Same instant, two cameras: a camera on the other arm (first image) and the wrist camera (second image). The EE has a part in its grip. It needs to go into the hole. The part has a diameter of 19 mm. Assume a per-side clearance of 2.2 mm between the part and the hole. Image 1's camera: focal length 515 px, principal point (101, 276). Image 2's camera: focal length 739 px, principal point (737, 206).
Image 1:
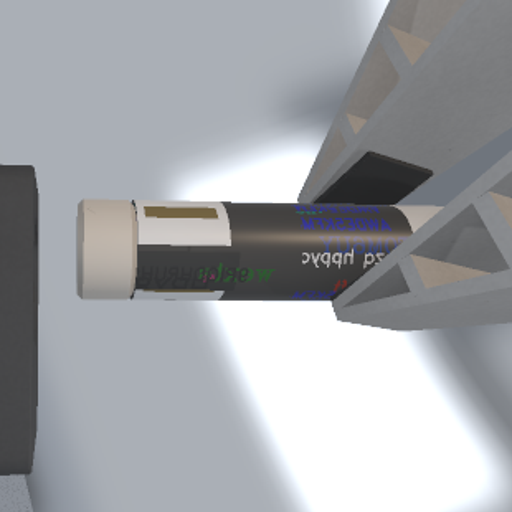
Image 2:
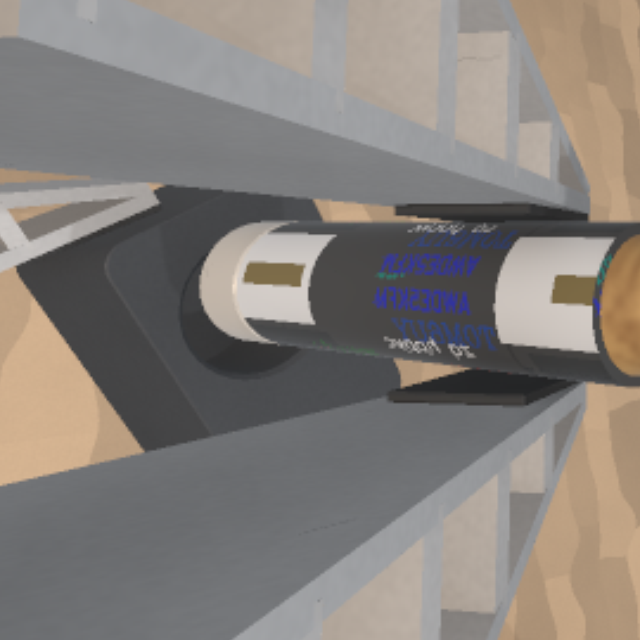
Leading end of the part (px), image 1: (77, 249)
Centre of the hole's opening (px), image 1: (36, 282)
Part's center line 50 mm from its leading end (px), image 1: (333, 253)
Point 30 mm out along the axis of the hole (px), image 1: (189, 283)
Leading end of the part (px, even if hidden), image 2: (261, 280)
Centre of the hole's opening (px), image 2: (260, 304)
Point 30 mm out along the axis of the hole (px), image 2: (382, 310)
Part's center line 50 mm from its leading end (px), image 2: (491, 294)
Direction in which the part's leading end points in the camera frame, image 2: [-0.89, 0.01, 0.45]
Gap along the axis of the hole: 8 mm
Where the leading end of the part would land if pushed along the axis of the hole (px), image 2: (231, 280)
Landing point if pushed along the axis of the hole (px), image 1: (35, 248)
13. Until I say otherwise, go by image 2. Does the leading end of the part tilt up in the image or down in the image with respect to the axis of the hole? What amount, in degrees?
Up, 1°
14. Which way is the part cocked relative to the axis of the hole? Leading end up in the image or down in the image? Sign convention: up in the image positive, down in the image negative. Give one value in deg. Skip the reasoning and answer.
1
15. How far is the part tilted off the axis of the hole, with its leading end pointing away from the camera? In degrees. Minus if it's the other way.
1
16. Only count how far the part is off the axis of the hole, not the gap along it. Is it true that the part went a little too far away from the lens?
No
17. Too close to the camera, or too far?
Too close.
